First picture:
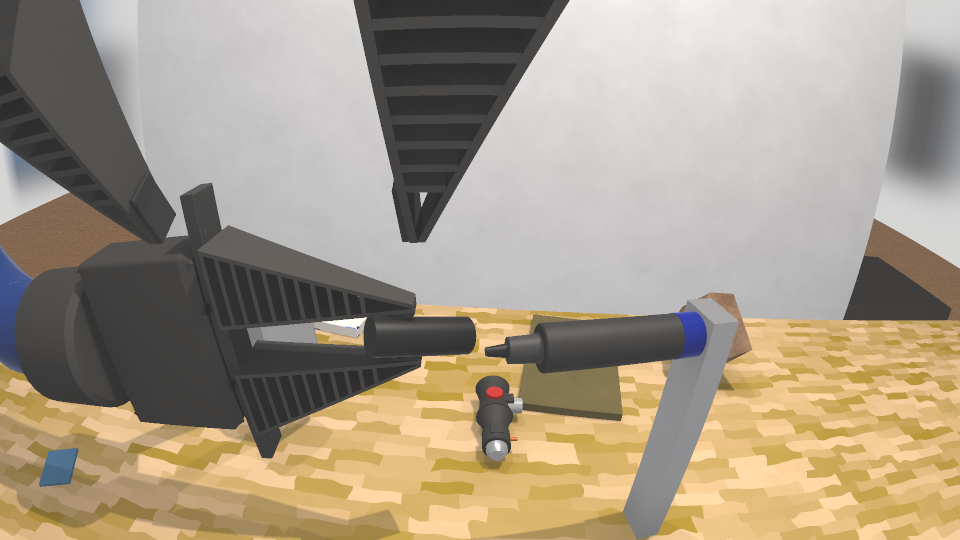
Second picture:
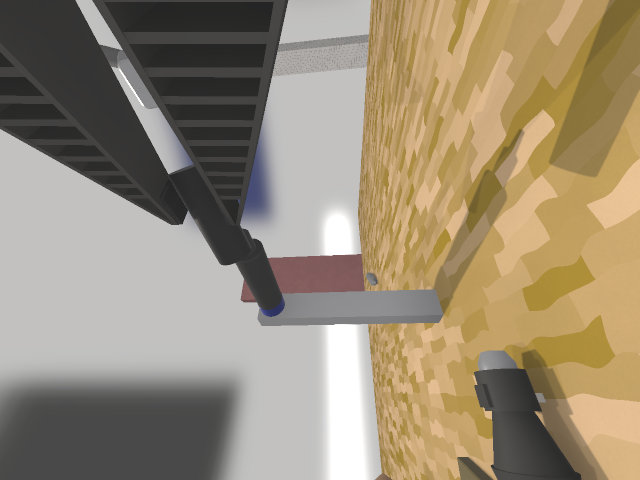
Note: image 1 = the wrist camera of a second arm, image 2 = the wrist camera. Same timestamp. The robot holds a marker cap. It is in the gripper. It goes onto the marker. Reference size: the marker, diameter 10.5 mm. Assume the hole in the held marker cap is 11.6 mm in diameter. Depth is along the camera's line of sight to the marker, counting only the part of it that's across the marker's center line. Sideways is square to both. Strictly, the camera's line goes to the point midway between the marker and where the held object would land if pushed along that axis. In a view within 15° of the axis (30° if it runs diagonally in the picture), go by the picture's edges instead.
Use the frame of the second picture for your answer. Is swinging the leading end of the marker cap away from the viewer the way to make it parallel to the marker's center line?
Yes
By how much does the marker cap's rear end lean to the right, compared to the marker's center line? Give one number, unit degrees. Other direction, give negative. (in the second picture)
-1
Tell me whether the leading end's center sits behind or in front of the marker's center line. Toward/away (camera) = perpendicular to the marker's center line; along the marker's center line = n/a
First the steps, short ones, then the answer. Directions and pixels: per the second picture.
The second picture: leading end at (235, 255), marker at (235, 224)
The first picture: leading end at (466, 335), marker at (485, 352)
Let g be the gap along the axis, d the offset away from the second picture's camera, and s the offset to the right in the second picture
s ≈ -5.9 mm
In the second picture it looks -12.2 mm out along the axis: 0.78 g + 0.63 d + 0.02 s = -12.2
In the first picture it looks 6.7 mm out along the axis: 0.98 g - 0.18 d + 0.01 s = 6.7
Solving: g = 2.7 mm, d = -22.6 mm
Answer: In front
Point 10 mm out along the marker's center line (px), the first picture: (456, 353)
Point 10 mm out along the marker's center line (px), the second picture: (228, 209)
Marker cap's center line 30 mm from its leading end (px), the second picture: (200, 190)
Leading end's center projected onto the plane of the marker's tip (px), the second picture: (237, 259)
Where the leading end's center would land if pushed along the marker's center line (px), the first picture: (473, 335)
